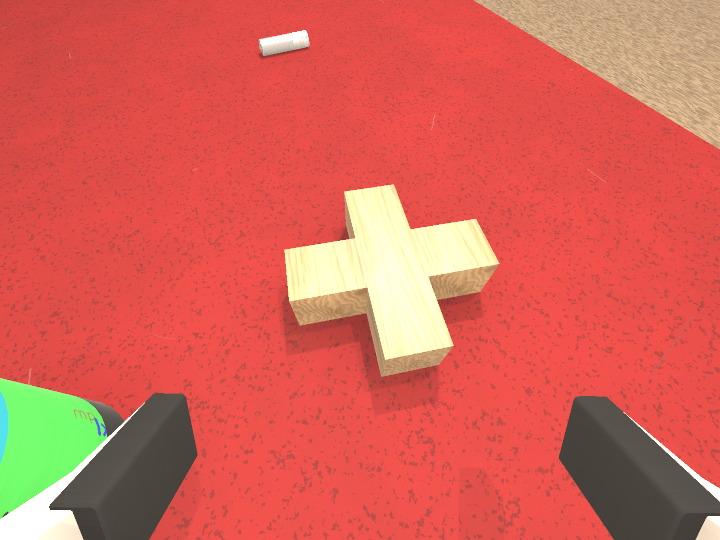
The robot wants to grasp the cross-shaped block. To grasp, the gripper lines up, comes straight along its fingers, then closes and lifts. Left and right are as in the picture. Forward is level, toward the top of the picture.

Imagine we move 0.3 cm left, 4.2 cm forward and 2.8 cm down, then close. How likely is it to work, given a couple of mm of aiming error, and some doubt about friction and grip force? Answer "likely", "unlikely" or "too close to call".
likely

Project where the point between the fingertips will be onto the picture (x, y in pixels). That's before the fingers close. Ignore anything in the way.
(364, 326)
